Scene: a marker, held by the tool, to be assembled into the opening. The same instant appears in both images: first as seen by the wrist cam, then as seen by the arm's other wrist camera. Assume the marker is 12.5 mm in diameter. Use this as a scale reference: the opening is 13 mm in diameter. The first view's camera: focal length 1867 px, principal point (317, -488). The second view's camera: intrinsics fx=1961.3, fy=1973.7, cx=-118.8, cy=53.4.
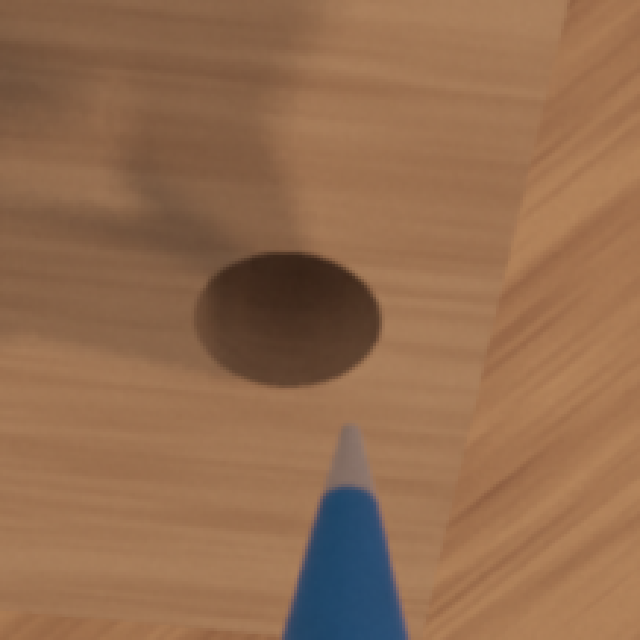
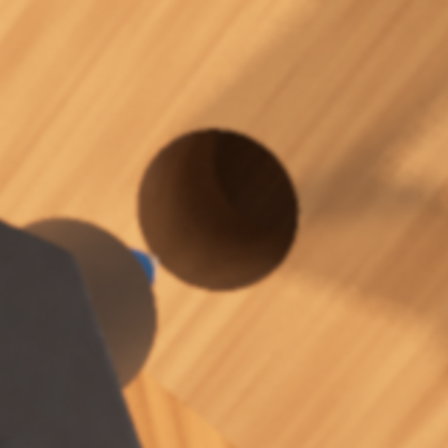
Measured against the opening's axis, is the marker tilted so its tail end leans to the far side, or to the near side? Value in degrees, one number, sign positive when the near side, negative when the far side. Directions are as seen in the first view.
-1

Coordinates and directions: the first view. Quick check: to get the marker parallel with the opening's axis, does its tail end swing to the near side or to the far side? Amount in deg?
1° to the near side

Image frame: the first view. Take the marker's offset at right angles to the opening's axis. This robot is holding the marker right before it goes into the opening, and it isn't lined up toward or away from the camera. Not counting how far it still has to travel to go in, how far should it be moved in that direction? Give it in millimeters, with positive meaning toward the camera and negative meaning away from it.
+2 mm

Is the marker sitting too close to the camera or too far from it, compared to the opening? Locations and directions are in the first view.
Too far

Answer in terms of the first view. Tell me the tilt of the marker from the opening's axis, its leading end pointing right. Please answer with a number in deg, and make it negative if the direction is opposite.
1

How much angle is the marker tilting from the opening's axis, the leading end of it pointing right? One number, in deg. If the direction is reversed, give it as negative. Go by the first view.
1
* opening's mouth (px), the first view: (287, 321)
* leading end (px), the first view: (350, 429)
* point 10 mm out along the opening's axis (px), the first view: (282, 449)
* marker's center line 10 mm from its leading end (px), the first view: (347, 575)
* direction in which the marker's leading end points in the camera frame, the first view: [0.04, -0.45, 0.89]
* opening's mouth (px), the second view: (216, 210)
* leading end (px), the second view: (149, 262)
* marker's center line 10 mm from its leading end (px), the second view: (113, 283)
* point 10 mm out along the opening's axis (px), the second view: (186, 231)
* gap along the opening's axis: 7 mm
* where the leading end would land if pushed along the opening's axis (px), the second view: (172, 245)
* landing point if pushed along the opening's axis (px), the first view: (350, 338)
